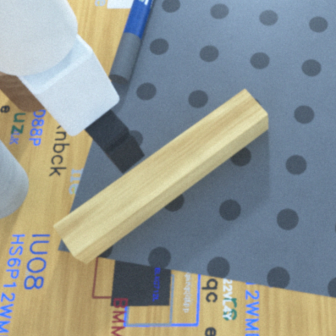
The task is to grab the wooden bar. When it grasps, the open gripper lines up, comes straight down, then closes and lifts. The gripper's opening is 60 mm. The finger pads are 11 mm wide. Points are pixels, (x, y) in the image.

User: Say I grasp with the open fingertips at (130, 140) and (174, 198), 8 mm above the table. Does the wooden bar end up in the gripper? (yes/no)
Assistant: yes
